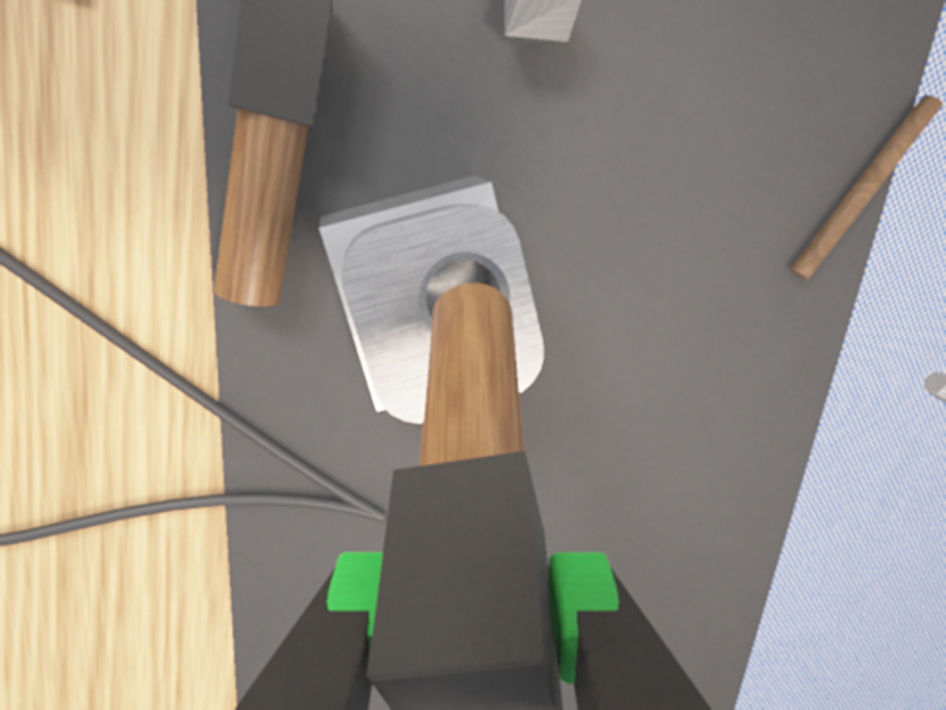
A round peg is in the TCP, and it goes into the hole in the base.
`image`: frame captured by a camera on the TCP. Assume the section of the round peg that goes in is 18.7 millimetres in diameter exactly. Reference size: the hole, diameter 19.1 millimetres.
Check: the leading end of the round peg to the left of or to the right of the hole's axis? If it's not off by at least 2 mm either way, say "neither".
neither

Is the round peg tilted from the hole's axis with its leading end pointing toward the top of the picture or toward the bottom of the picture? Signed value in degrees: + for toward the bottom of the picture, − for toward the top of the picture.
-26

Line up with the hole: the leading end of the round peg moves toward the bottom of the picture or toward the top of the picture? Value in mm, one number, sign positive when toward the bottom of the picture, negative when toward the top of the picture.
-3

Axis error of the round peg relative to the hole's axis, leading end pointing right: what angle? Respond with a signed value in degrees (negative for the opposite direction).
9

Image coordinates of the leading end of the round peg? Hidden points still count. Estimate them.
[472, 317]

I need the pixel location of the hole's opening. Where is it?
[465, 299]

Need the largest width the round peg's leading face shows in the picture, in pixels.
80 px

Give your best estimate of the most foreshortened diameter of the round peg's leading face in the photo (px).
65 px

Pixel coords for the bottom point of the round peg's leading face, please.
[472, 348]

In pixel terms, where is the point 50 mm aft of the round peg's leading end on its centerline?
[472, 489]

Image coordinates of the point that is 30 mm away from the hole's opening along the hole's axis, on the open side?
[489, 320]

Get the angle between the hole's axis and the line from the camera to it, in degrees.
13°

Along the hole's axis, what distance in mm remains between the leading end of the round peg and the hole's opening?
Can't tell exactly from nearly end-on: probably 9 to 25 mm. A look from the side would help.

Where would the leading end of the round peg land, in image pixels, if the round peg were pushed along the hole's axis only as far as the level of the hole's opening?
[465, 309]

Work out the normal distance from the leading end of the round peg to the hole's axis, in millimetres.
3 mm
